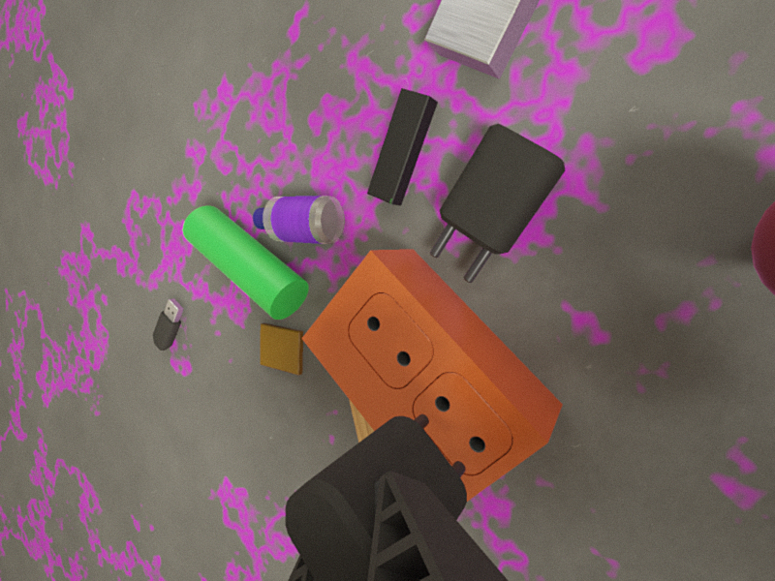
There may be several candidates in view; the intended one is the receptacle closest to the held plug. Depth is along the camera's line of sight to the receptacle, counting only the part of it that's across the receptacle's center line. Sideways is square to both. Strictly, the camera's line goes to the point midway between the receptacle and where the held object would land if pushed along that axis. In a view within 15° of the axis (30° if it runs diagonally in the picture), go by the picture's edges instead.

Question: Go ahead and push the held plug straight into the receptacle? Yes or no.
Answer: No. Swing the held plug's tail end 2.9° to the near side, pivoting on its tip. Roll it 2.8° counterclockwise, as seen from its tail end. Then push it straight in.
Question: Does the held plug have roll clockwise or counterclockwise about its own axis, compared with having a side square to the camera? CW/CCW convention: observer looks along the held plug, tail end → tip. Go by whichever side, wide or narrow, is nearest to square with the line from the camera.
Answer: clockwise
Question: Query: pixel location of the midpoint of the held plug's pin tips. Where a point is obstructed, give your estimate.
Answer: [441, 442]
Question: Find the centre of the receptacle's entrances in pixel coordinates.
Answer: [459, 423]
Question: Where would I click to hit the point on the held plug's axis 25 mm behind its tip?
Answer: [406, 480]
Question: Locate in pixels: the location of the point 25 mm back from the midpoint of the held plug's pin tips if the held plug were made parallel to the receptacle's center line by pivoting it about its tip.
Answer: [408, 478]
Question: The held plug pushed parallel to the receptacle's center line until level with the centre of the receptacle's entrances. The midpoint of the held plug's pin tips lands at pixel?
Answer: [459, 423]
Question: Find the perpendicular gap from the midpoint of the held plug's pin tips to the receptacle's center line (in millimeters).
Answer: 0.1
